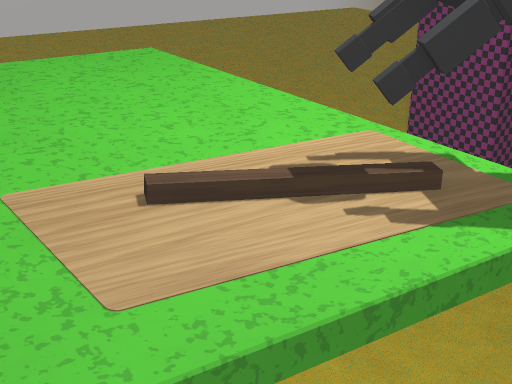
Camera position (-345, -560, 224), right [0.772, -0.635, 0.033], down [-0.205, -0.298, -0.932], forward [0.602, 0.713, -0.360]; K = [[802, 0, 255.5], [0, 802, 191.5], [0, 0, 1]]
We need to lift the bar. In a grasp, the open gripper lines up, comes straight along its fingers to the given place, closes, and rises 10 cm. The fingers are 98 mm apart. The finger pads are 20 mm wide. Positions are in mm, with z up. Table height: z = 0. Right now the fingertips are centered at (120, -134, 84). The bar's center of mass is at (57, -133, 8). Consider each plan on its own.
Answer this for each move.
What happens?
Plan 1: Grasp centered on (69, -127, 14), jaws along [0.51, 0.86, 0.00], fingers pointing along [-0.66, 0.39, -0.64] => It's held firmly, and lifts cleanly.
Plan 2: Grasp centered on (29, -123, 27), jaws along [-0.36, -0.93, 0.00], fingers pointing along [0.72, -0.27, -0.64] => The fingers miss it, and close on air.
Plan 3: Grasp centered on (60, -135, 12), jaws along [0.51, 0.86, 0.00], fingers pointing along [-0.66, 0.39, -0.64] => It's held firmly, and lifts cleanly.
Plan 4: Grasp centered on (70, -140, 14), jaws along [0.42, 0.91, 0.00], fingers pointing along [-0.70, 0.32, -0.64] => It's held firmly, and lifts cleanly.
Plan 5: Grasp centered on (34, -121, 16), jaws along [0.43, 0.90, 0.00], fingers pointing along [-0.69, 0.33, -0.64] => It's held firmly, and lifts cleanly.
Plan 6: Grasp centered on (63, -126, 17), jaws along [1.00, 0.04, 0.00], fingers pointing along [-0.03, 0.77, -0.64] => It slips out of the fingers as they lift.
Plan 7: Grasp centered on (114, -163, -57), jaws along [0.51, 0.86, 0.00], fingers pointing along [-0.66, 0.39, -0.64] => A finger hits the table on the way in.
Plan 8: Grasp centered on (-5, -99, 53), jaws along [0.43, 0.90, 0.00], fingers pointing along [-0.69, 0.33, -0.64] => The fingers miss it, and close on air.
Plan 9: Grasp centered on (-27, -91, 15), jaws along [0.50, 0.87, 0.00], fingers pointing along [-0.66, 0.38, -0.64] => It's held firmly, and lifts cleanly.
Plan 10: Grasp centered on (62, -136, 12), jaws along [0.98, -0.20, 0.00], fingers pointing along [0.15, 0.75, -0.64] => A finger hits the bar on the way in.
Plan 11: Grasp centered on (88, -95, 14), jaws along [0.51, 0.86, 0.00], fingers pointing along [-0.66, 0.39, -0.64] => A finger hits the bar on the way in.
